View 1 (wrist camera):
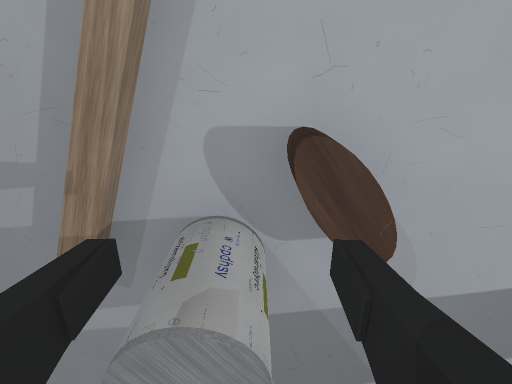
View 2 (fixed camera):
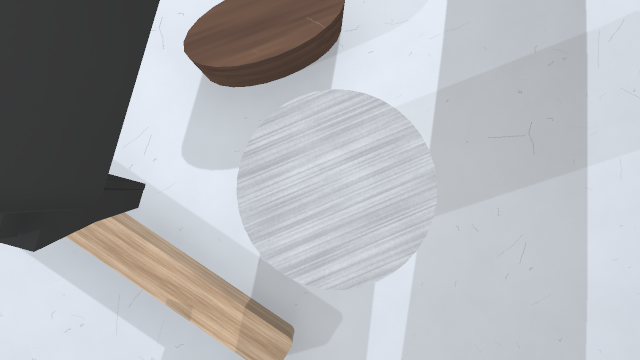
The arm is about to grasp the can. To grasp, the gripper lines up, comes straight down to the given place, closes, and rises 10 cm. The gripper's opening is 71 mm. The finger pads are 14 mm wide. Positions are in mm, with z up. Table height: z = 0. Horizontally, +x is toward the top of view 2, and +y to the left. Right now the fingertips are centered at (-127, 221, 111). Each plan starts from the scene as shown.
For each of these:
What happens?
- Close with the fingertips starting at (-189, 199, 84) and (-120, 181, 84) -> It slips out as the fingers close.
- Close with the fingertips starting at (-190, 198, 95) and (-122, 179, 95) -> It slips out as the fingers close.
